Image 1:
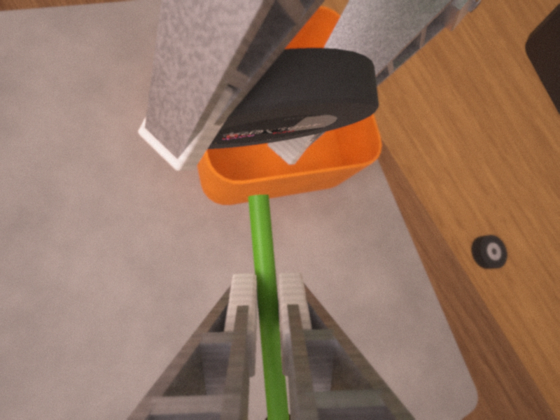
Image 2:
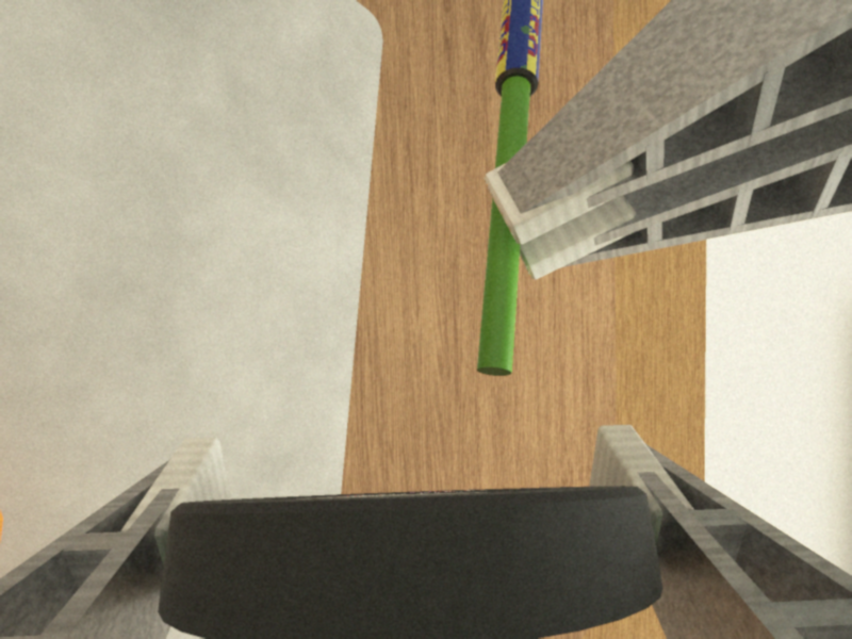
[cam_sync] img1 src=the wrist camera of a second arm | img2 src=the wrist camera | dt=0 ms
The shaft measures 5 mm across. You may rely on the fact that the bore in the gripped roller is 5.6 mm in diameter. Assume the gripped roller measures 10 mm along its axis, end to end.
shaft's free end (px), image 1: (258, 195)
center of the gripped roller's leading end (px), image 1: (271, 131)
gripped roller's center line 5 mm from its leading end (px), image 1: (268, 112)
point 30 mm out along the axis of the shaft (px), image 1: (247, 72)
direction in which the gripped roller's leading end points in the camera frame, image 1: [0.15, 0.98, 0.10]
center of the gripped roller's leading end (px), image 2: (412, 493)
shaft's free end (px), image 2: (494, 371)
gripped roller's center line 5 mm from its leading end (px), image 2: (413, 535)
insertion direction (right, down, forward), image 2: [0.12, -0.94, 0.33]
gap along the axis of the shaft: 17.6 mm
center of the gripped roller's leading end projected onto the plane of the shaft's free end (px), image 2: (429, 361)
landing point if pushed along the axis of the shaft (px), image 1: (277, 196)
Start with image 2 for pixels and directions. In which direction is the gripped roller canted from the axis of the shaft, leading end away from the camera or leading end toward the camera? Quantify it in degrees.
toward, 1 deg
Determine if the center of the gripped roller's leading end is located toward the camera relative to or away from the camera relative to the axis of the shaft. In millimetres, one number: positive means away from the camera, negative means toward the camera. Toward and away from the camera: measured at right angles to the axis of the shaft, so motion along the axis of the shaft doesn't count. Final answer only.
-1.5
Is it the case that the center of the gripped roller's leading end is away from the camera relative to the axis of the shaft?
no
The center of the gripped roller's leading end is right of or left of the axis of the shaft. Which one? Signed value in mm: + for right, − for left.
-9.3
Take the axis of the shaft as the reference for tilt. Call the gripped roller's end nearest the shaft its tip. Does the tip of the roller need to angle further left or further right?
Further right
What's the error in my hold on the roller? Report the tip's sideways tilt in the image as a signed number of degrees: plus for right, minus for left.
-9°
